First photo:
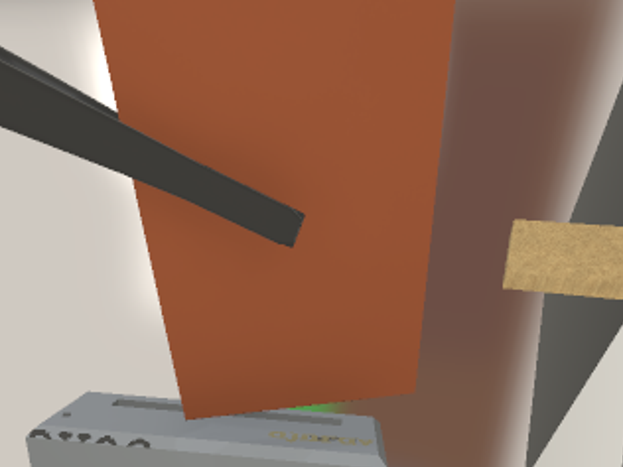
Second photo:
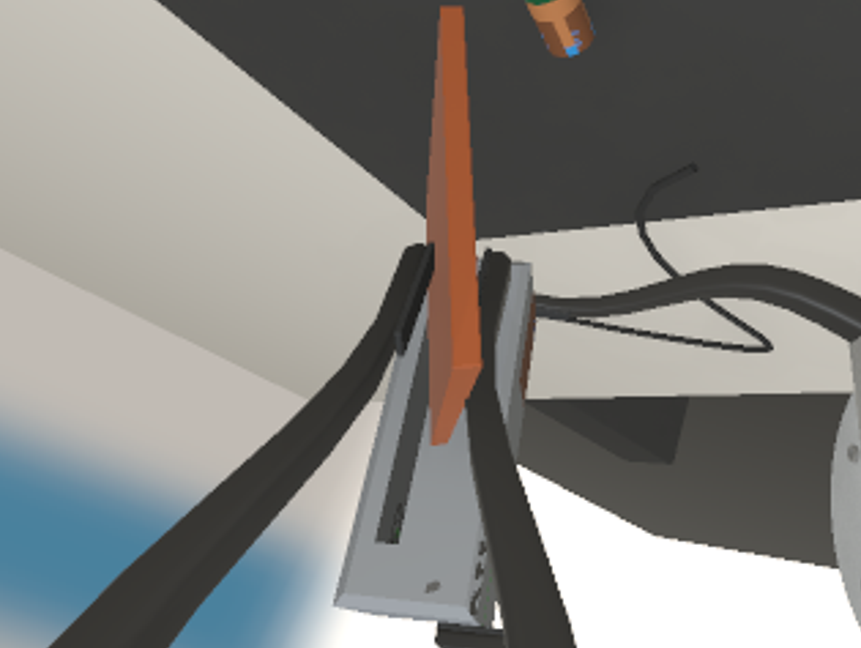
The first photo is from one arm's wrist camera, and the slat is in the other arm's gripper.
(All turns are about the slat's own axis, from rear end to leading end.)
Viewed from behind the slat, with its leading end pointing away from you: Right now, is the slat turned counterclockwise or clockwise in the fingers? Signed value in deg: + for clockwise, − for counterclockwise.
-13
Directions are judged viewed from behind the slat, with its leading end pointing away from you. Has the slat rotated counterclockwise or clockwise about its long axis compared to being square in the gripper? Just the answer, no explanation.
counterclockwise
